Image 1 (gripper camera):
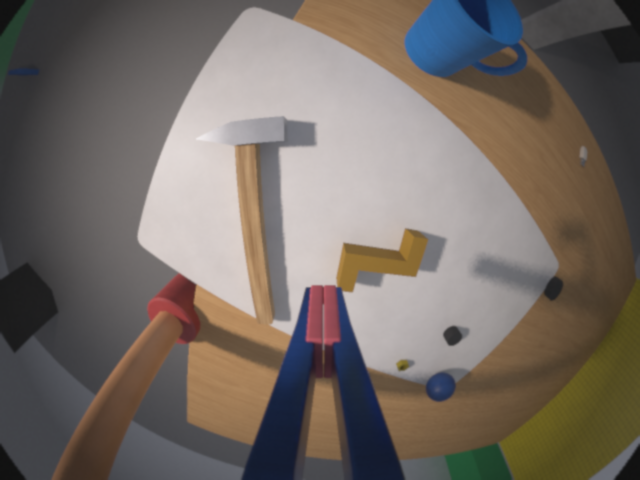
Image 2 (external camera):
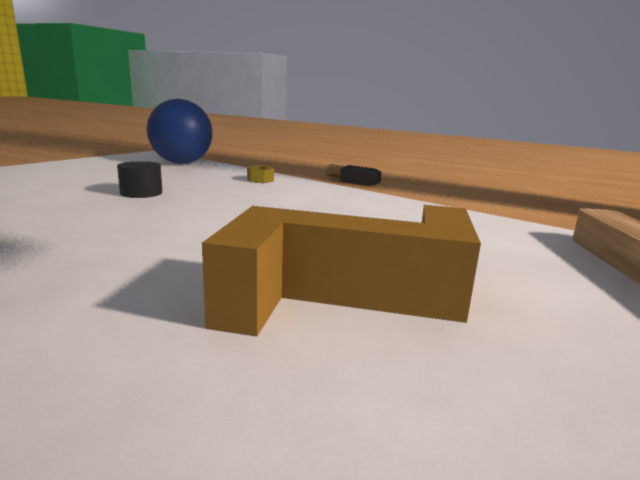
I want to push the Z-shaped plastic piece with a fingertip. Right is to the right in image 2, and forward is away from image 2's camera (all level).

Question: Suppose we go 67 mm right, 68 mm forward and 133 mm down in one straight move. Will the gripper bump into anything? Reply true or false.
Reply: true
